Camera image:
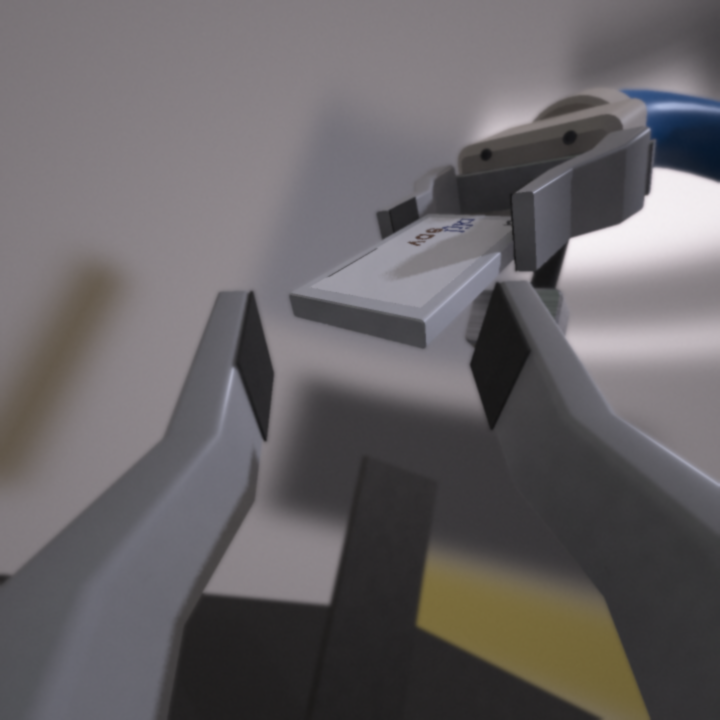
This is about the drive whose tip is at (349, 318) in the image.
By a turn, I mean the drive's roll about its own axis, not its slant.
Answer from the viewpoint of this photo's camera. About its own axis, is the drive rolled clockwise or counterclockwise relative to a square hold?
clockwise
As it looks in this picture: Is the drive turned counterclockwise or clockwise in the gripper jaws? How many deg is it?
clockwise, 8°
